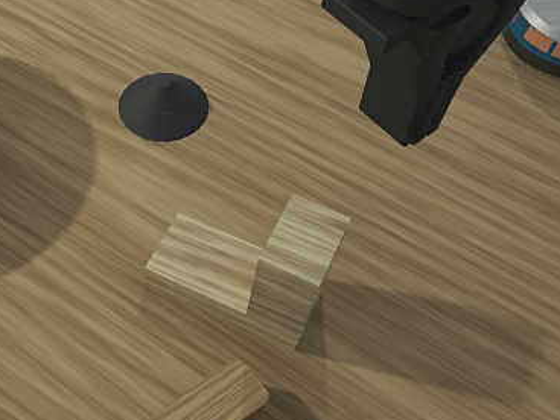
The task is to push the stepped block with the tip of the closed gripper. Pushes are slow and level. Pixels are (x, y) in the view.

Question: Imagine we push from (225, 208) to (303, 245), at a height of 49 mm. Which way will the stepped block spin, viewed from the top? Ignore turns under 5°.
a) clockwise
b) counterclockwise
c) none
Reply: a

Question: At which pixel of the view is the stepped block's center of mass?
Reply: (266, 273)

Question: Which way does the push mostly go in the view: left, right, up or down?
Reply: right
